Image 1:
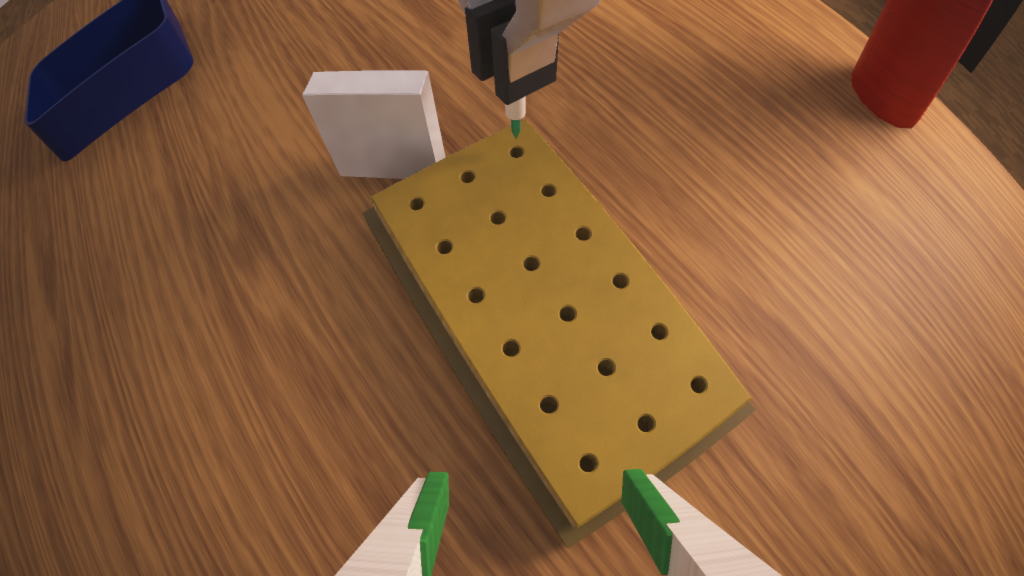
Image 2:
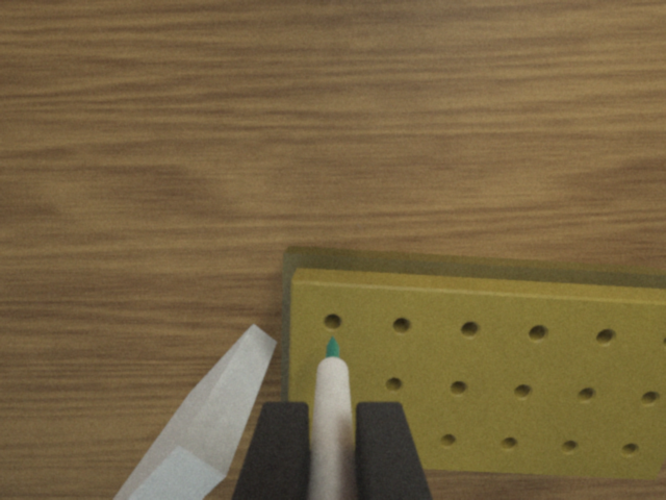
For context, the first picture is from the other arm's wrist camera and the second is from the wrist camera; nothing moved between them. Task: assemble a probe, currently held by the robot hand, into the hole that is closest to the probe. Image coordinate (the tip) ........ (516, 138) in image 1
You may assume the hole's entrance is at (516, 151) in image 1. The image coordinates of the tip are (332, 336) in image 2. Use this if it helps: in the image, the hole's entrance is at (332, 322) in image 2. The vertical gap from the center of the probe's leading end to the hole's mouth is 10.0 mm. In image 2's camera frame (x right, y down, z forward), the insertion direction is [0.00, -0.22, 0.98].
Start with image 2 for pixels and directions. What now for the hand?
It's lined up and straight, so slide it straight in.
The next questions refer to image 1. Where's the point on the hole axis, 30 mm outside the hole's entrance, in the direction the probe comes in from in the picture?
(515, 109)
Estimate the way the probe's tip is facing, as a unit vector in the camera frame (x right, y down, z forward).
[0.02, 0.41, 0.91]
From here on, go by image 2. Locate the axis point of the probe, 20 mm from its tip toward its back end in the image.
(332, 376)
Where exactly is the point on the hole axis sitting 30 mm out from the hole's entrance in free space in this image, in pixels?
(332, 376)
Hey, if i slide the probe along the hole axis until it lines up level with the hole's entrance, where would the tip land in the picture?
(332, 322)
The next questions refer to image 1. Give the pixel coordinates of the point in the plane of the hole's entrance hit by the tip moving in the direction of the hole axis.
(516, 151)
